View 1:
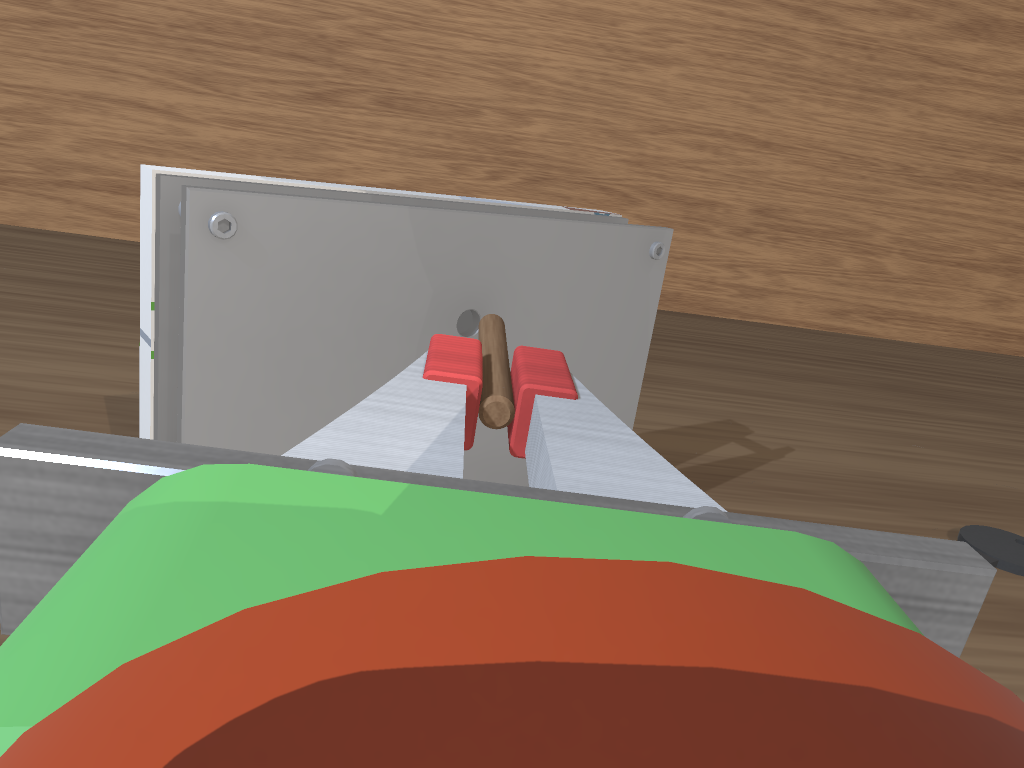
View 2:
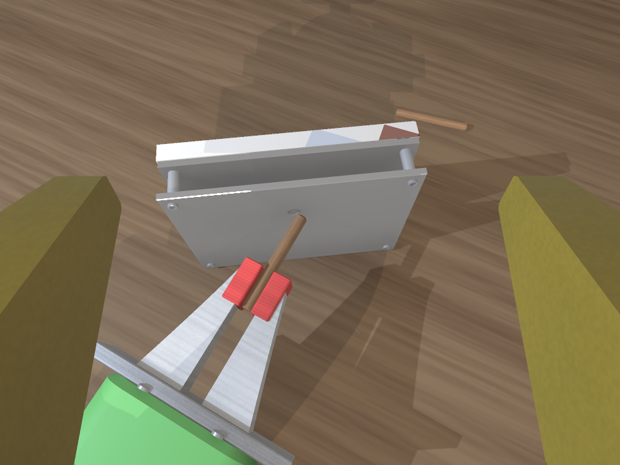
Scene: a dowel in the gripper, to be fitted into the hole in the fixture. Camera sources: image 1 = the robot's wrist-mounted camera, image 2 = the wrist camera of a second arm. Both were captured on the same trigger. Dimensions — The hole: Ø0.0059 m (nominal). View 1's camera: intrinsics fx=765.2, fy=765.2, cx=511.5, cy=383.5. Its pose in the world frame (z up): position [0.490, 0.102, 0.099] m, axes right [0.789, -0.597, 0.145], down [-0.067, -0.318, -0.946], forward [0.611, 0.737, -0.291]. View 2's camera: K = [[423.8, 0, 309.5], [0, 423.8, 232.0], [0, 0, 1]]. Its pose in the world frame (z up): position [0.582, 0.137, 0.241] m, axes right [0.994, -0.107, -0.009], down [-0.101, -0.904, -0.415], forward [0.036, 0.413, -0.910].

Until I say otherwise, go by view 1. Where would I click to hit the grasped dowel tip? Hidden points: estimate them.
(491, 325)
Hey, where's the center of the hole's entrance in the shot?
(469, 323)
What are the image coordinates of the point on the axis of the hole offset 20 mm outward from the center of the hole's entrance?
(527, 350)
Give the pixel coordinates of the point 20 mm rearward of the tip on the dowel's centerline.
(493, 354)
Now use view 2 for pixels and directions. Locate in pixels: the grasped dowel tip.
(302, 217)
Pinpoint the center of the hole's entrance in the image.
(294, 212)
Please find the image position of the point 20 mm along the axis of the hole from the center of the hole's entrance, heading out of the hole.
(298, 251)
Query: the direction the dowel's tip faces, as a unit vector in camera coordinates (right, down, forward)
[0.47, -0.82, 0.32]
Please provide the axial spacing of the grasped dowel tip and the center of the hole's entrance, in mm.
3.2
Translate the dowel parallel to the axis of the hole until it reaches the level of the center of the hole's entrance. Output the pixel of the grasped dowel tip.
(301, 211)
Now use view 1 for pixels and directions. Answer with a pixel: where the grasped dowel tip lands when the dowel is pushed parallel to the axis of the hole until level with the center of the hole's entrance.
(483, 321)
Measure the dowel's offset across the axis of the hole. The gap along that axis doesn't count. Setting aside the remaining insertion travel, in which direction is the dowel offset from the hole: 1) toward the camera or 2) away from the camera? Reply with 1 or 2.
2
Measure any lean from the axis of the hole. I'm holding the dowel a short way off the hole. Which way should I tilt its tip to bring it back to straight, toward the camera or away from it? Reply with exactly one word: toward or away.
toward
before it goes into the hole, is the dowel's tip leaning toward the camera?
no
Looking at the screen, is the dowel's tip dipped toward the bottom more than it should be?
No
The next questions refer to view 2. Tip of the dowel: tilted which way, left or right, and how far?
34° to the right
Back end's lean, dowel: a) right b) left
b
